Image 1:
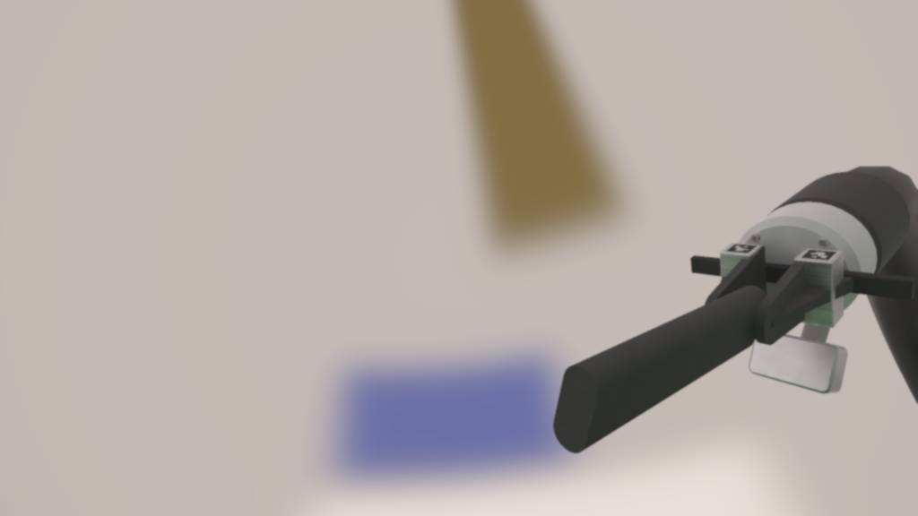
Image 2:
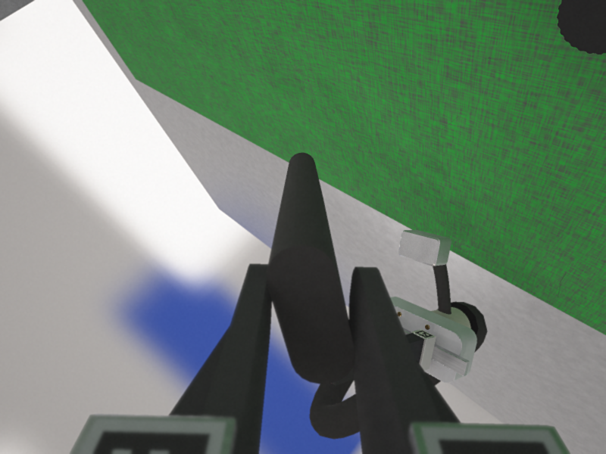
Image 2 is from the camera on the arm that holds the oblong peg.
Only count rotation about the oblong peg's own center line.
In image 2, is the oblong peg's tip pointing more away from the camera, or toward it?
Away

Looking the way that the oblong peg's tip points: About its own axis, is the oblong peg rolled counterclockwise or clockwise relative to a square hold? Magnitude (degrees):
16 deg counterclockwise
